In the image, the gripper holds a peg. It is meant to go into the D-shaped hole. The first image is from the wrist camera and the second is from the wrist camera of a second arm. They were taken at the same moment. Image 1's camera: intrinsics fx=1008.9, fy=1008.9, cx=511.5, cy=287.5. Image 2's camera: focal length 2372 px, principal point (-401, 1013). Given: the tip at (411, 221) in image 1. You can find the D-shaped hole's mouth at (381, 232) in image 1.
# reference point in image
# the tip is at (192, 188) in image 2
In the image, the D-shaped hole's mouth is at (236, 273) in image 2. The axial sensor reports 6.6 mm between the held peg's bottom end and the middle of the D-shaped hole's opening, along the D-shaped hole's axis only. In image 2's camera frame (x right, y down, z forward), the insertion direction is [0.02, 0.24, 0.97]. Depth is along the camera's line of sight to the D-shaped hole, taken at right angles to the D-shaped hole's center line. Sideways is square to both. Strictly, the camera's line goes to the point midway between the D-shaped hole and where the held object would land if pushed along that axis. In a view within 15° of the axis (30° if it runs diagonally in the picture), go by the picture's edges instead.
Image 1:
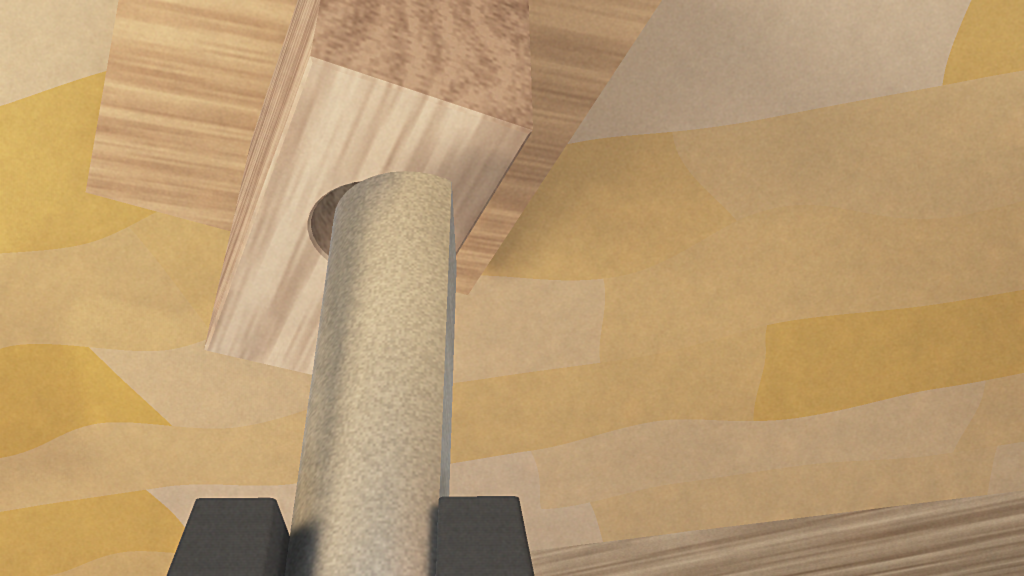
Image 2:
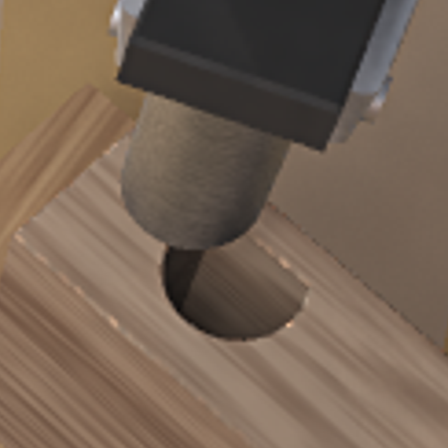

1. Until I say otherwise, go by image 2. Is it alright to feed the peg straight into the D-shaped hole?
No. Twist the peg 24 degrees clockwise, as seen from its tail end. Shift the peg 9 mm right and 5 mm closer to the camera. Then guide it straight in.
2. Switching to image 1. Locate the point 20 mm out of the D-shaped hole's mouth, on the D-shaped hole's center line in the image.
(369, 357)
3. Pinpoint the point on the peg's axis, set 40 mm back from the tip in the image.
(388, 529)
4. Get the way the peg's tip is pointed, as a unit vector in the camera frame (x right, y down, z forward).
[-0.01, -0.77, 0.63]
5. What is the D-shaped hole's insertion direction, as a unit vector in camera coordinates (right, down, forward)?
[-0.01, -0.77, 0.63]
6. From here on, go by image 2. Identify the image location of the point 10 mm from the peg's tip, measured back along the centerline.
(210, 140)
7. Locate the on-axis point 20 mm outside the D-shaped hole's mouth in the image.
(276, 182)
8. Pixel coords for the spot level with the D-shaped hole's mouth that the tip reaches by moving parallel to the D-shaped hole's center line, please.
(180, 217)
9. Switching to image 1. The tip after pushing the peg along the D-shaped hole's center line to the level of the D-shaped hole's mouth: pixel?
(413, 182)
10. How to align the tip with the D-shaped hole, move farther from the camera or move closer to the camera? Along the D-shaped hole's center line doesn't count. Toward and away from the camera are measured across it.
Farther
